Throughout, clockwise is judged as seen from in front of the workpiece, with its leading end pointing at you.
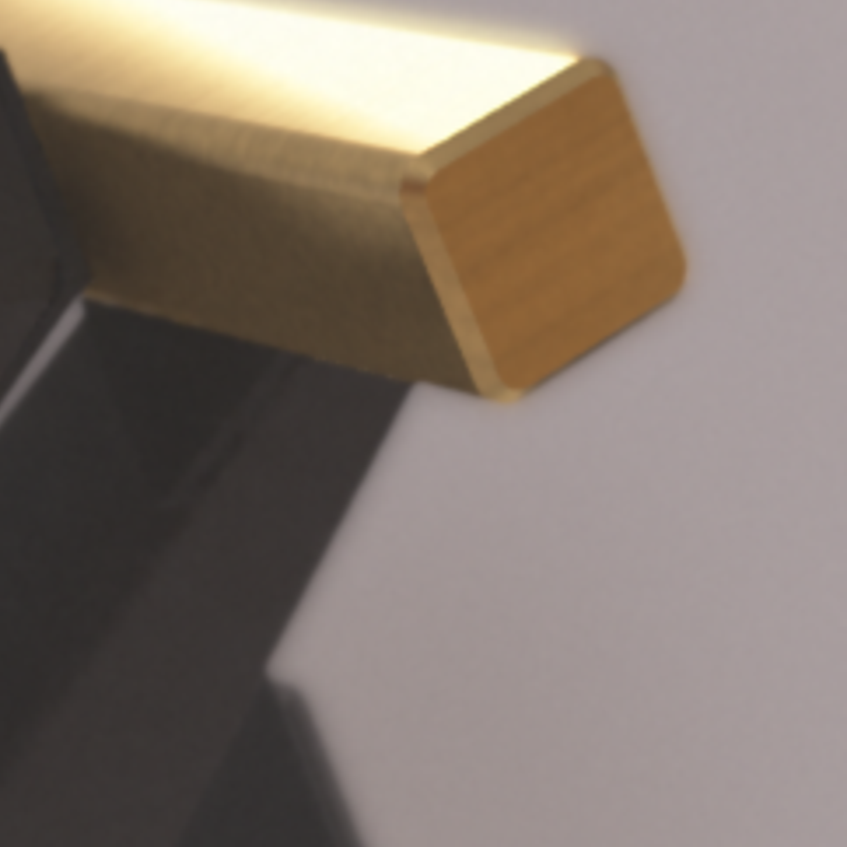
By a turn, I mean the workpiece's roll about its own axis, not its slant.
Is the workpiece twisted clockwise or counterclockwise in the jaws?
counterclockwise
